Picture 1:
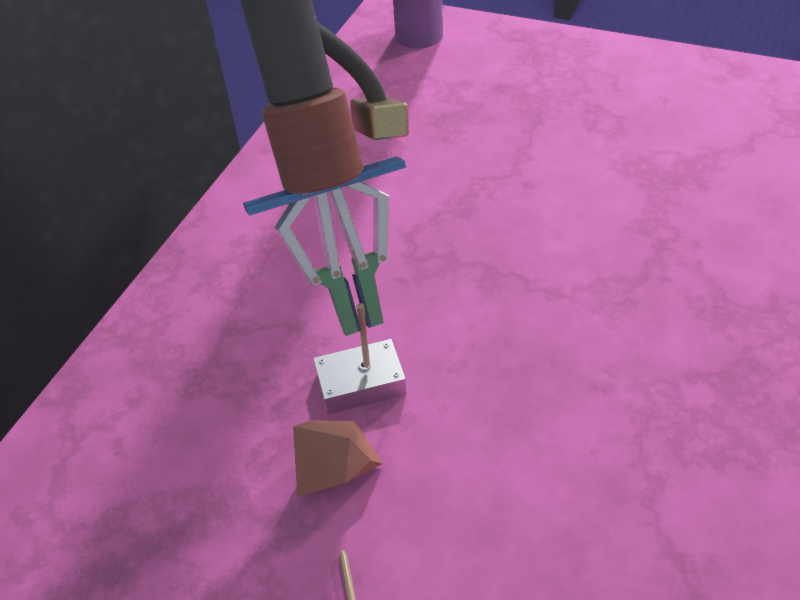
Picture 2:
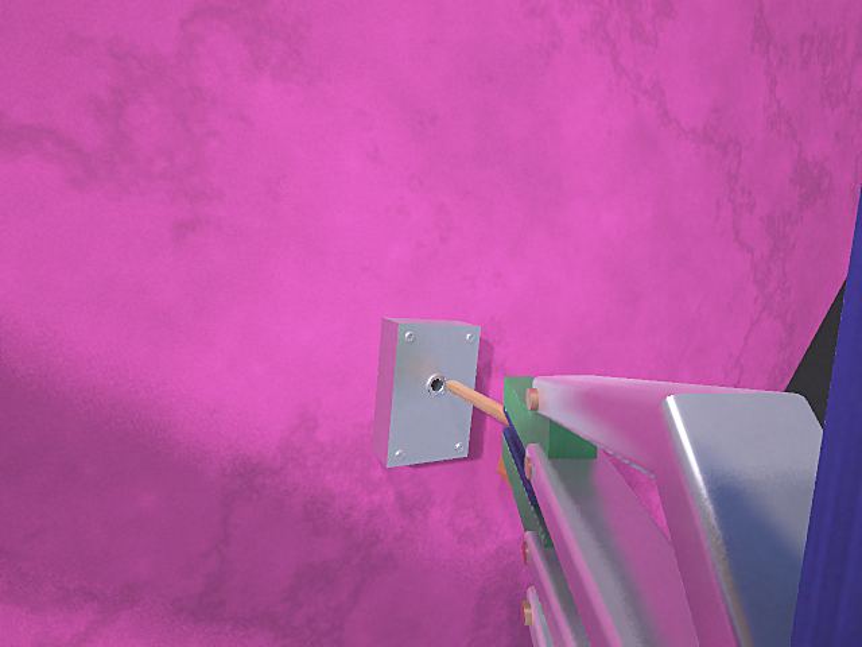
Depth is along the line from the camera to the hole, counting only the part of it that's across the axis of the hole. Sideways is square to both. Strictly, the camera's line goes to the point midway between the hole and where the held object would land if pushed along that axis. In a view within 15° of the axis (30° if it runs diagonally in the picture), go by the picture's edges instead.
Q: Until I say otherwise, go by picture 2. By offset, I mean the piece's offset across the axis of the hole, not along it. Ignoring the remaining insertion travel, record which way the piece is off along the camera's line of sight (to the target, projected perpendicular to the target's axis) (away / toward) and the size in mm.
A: Away, 3.4 mm

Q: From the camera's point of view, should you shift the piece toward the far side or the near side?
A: The near side

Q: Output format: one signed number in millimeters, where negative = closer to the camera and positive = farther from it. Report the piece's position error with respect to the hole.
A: 3.4

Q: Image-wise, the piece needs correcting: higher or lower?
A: Lower
